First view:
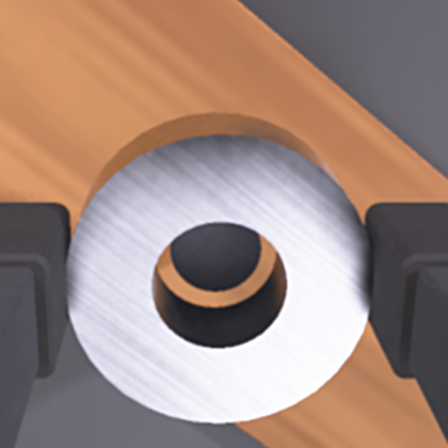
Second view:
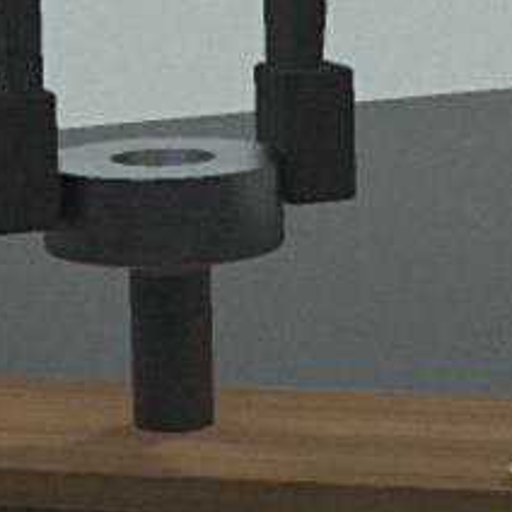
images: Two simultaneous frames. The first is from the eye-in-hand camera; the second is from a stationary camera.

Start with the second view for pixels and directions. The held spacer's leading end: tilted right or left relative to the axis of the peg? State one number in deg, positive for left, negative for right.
0
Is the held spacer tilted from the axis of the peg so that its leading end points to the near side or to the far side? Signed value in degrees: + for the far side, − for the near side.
0
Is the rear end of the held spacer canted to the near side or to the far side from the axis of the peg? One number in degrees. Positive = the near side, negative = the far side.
0
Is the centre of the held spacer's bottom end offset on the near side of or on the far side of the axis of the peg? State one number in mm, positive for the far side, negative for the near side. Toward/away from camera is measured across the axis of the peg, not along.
+0.8
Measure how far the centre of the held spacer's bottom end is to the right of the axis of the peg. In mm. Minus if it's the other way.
-0.5
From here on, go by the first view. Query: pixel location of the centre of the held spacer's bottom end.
(215, 250)
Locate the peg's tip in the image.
(215, 249)
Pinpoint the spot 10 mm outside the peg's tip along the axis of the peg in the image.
(219, 279)
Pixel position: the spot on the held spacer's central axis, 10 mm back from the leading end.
(218, 280)
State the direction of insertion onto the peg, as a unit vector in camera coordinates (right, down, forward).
[0.00, -0.36, 0.93]
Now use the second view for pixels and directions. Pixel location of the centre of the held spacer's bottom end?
(164, 244)
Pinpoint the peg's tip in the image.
(169, 267)
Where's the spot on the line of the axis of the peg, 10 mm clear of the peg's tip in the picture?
(167, 193)
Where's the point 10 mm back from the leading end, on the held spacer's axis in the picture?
(162, 171)
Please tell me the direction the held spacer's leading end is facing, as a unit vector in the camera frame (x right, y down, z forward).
[0.02, 0.98, 0.19]
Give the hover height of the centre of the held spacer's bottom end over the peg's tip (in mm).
3.0 mm
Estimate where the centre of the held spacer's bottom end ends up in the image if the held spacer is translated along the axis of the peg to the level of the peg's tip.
(165, 266)
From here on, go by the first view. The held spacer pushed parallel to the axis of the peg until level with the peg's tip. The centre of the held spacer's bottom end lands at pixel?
(214, 242)
